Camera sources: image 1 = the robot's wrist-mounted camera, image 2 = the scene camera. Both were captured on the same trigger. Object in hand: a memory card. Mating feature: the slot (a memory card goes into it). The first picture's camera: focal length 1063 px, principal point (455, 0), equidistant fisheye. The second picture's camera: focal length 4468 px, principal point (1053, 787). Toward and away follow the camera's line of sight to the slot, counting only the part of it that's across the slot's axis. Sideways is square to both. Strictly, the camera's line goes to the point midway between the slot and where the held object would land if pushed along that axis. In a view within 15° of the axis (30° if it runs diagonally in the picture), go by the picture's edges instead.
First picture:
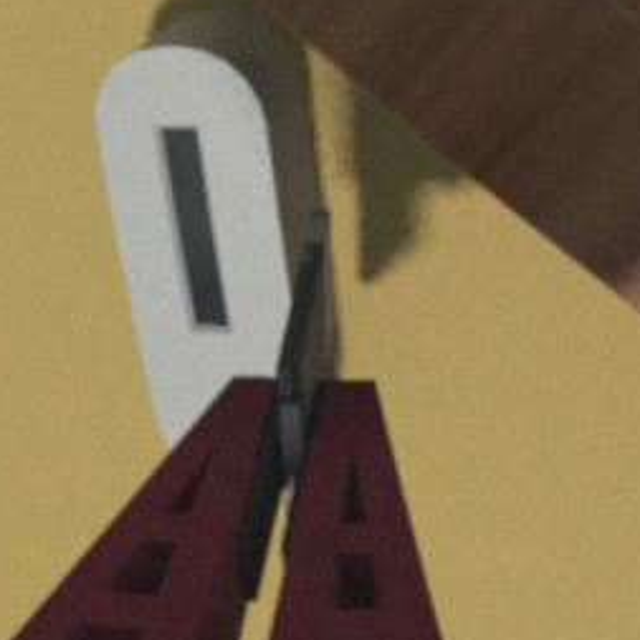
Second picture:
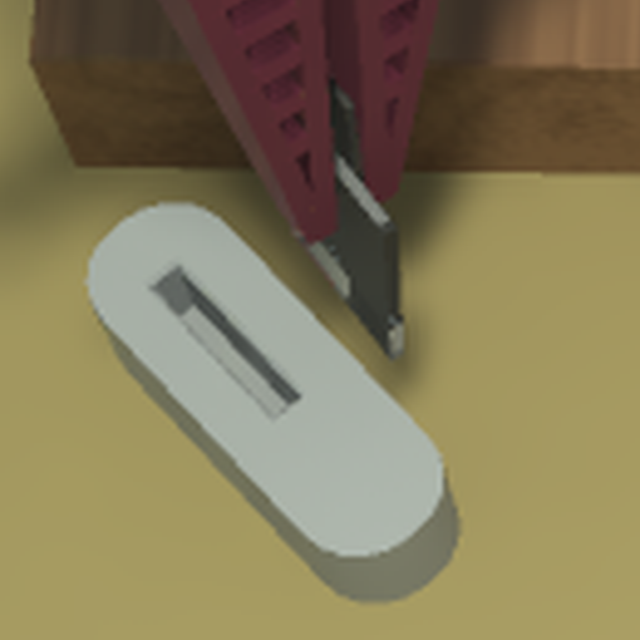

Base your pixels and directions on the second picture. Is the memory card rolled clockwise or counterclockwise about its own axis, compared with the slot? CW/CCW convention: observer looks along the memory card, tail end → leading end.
Clockwise

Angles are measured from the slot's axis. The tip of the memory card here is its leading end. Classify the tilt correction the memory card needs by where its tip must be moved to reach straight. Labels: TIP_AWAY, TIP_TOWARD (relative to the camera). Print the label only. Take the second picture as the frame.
TIP_AWAY

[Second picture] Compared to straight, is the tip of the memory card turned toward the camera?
Yes

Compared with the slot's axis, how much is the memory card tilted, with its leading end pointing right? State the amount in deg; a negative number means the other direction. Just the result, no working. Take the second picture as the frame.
-8

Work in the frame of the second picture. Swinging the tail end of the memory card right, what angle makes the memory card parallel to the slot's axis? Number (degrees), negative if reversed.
-8

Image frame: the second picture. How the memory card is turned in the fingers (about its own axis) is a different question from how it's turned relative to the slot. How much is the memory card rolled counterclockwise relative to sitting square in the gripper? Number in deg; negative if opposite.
-2

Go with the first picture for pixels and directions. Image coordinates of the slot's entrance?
(193, 233)

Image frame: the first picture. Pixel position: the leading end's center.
(324, 302)

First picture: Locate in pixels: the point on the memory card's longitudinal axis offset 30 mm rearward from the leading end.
(296, 463)

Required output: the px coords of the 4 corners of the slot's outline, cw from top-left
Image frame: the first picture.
(159, 129), (194, 129), (227, 329), (193, 327)

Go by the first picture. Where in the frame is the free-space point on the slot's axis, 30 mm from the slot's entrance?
(91, 368)

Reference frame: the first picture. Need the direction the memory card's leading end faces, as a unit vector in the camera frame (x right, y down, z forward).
[-0.02, -0.24, 0.97]

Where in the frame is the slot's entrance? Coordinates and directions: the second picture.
(224, 338)

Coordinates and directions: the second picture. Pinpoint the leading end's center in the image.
(347, 293)

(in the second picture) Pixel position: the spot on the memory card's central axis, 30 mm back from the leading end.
(338, 172)

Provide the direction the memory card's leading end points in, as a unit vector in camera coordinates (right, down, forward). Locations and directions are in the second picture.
[-0.10, 0.42, 0.90]

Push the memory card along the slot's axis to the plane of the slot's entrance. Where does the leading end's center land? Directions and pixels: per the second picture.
(351, 302)

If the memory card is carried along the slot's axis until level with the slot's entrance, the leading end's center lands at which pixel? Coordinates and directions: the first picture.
(329, 291)
